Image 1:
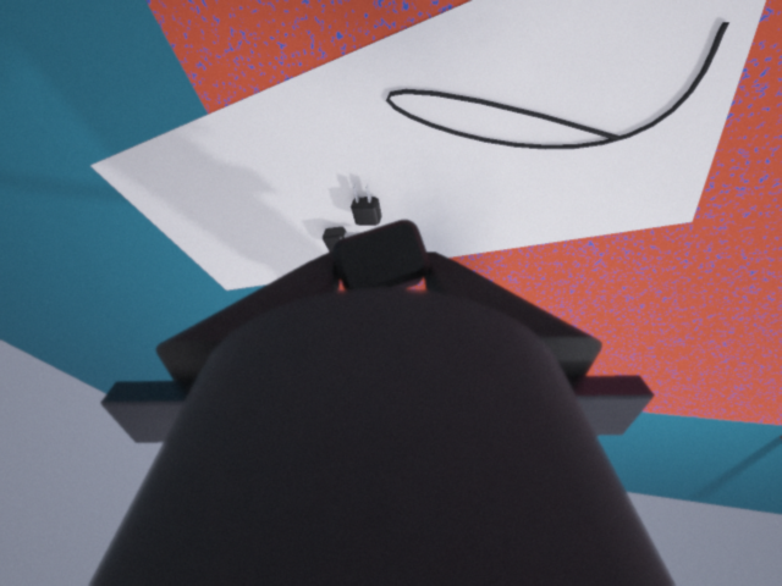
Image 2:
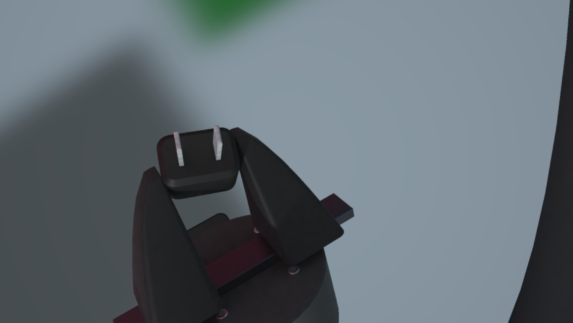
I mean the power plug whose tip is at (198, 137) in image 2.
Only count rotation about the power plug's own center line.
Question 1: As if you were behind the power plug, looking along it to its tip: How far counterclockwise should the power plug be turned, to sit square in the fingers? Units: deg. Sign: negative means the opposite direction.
-18
